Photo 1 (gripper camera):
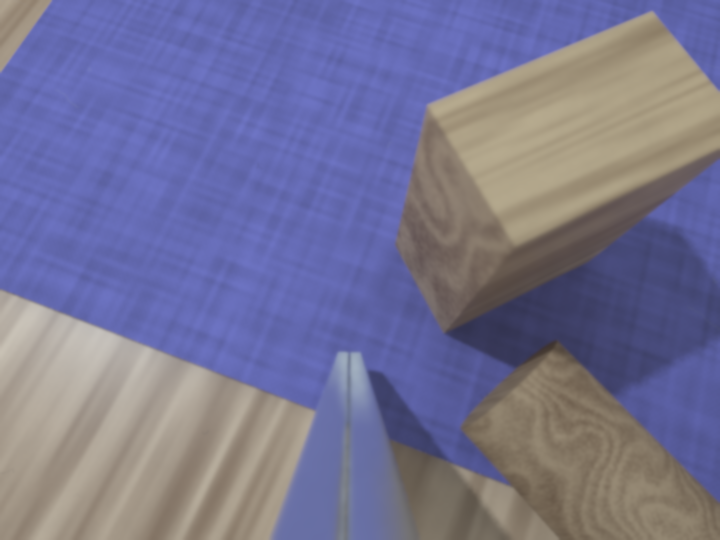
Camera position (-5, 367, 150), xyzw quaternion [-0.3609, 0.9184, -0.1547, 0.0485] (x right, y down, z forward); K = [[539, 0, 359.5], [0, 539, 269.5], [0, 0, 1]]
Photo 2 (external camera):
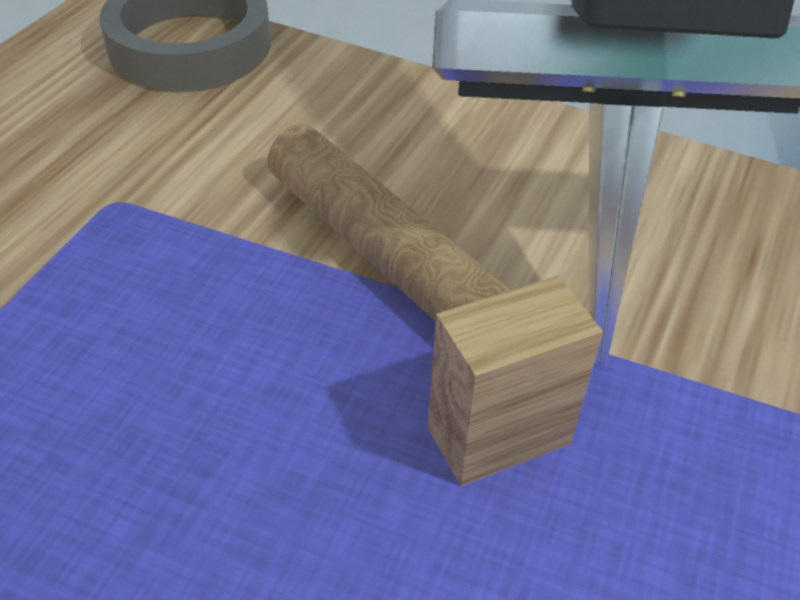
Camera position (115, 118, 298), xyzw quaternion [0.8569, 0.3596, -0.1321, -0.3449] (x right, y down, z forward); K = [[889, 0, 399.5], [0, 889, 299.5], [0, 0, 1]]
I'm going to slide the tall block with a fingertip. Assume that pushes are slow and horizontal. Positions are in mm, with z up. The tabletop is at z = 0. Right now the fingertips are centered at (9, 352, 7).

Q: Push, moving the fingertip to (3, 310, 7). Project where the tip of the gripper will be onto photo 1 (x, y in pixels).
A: (464, 272)

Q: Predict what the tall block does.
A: It slides along with almost no turn.

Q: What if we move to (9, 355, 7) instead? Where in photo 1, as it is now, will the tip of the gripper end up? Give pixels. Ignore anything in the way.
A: (341, 378)

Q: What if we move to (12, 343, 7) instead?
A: (361, 337)

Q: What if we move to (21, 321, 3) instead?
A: (389, 263)

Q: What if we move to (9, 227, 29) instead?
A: (653, 31)
